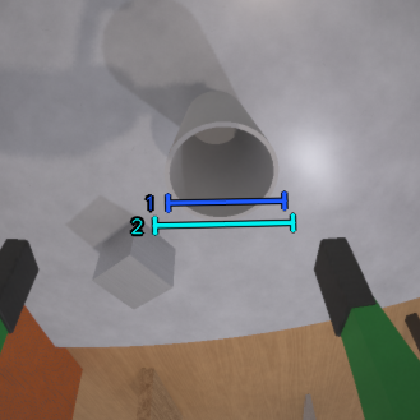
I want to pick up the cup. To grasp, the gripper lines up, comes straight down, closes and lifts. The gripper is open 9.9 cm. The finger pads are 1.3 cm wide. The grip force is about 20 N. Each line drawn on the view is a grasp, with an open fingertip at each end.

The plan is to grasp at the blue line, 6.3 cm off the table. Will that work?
No
